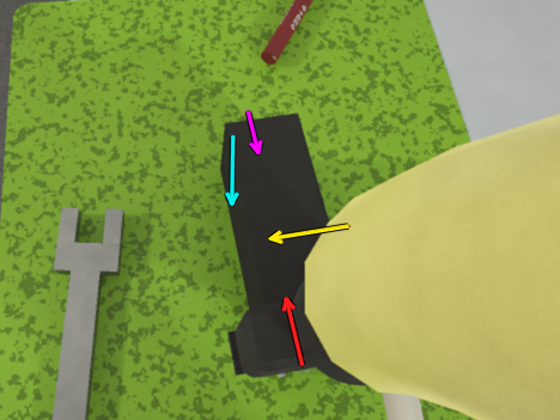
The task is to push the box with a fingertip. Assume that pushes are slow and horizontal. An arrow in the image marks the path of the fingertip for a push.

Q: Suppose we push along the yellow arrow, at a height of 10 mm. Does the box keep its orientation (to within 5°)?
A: Yes
